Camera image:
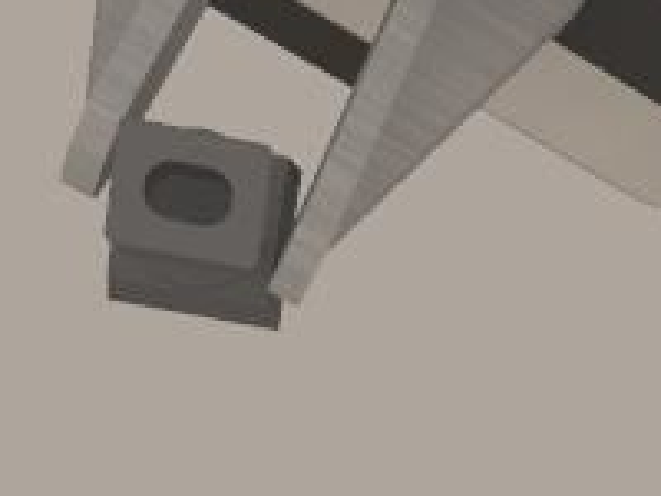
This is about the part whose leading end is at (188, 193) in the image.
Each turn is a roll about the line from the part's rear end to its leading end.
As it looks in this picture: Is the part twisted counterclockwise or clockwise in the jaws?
counterclockwise
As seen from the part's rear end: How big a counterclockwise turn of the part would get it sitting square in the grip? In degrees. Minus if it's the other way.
17
